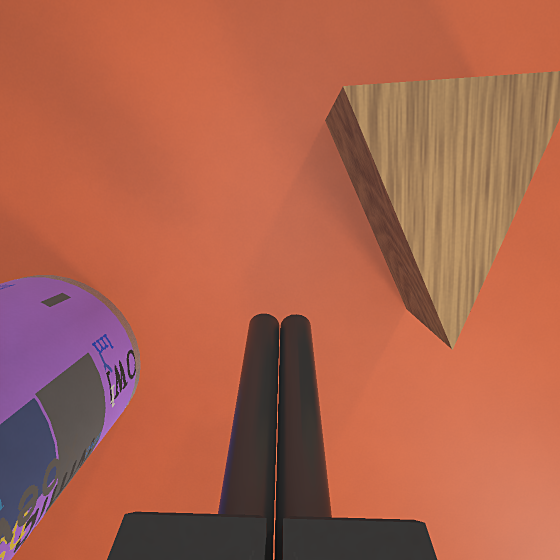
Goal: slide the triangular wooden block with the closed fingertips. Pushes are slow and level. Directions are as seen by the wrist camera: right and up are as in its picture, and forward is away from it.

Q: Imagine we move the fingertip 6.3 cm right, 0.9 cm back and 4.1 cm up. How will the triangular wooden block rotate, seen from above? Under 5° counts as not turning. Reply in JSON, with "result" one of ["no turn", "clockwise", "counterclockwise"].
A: {"result": "counterclockwise"}

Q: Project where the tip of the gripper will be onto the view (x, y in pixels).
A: (510, 197)
